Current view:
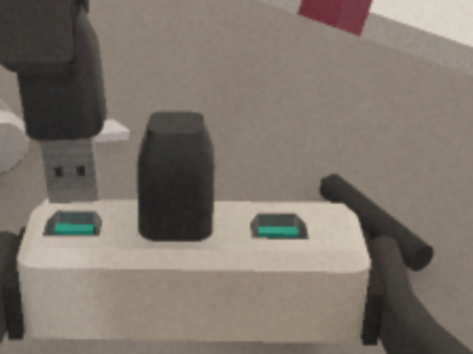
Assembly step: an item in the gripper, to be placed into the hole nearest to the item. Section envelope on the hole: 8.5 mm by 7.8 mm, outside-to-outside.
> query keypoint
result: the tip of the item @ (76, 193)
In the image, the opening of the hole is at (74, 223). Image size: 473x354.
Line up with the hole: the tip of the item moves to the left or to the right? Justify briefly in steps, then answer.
Leading end at (76, 193), hole at (74, 223)
Gap along the axis ≈ 4.4 mm
Pushed straight in, it lands at (78, 216)
Its miss has a component of 4.5 px to the right
Scale that way ≈ 6.07 px/mm
Offset = 4.5 / 6.07 = 0.7 mm
=> Left
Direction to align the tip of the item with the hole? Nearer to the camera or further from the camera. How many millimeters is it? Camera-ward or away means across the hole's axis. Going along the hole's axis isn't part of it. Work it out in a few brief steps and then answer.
Leading end at (76, 193), hole at (74, 223)
Gap along the axis ≈ 4.4 mm
Pushed straight in, it lands at (78, 216)
Its miss has a component of 6.2 px further from the camera
Scale that way ≈ 2.93 px/mm
Offset = 6.2 / 2.93 = 2.1 mm
=> 2.1 mm nearer
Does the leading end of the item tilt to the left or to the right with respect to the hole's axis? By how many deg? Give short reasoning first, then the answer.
Leading end at (76, 193)
20 mm back along its center line: (61, 77)
If it were straight, that would be at (70, 77)
The difference has a component of 8.8 px to the left
At about 6.55 px/mm, that's 8.8 / 6.55 = 1.3 mm
Its rear end leans asin(1.3 / 20) = 4° that way, so its leading end points to the right
=> 4 degrees right
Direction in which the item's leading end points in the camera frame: [0.07, 0.87, 0.50]
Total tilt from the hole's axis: 4 degrees
